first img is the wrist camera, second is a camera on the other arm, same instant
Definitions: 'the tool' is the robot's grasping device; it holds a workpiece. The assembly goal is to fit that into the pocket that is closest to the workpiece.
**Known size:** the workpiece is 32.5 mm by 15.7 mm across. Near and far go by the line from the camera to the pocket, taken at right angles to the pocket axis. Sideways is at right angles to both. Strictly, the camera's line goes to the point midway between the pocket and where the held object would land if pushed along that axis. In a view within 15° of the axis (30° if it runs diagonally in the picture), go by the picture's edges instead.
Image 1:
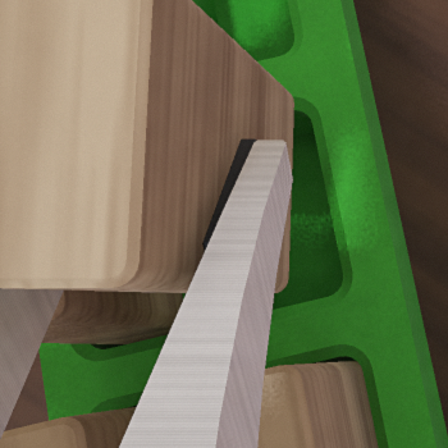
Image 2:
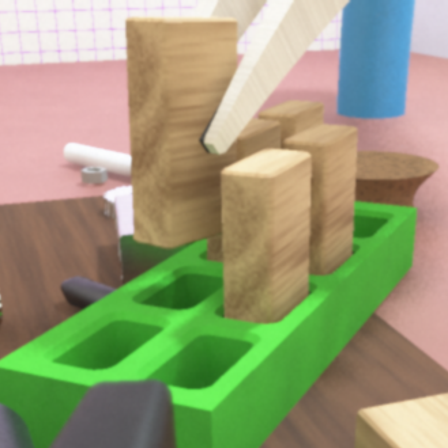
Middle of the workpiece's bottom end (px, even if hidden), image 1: [243, 190]
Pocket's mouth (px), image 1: [276, 207]
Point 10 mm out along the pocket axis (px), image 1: [261, 198]
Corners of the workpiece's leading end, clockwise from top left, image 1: [202, 94], [290, 94], [284, 288], [194, 288]
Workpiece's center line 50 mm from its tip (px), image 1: [111, 135]
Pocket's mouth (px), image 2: [186, 286]
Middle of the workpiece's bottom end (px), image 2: [186, 235]
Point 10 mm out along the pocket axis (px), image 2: [184, 256]
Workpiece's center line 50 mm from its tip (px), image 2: [183, 62]
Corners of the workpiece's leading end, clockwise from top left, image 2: [134, 241], [201, 223], [235, 230], [169, 249]
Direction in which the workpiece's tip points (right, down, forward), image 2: [-0.02, 0.91, 0.42]
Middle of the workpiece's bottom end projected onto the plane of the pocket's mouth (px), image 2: [188, 287]
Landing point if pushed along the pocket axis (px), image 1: [270, 206]
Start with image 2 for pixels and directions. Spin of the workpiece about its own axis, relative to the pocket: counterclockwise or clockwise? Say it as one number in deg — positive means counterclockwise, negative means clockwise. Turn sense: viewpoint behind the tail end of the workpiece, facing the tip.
-13
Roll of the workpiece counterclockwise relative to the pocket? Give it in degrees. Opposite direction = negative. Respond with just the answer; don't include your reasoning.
-13
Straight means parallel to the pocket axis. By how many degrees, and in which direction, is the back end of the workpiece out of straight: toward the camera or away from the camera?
2°, away from the camera
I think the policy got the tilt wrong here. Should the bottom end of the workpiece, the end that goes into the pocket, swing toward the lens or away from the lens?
away
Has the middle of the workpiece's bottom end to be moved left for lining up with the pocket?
Yes
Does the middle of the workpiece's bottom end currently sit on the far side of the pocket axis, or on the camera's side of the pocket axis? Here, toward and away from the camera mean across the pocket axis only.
Camera's side
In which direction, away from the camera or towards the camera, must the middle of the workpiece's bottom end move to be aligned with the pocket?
Away
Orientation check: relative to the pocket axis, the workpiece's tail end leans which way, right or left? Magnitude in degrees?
Right, 2°
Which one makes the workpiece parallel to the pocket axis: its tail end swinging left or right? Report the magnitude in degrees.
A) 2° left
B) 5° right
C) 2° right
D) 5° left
A
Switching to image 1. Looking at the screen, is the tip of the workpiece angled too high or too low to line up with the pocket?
Too high
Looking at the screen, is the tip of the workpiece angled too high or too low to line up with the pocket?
Too high
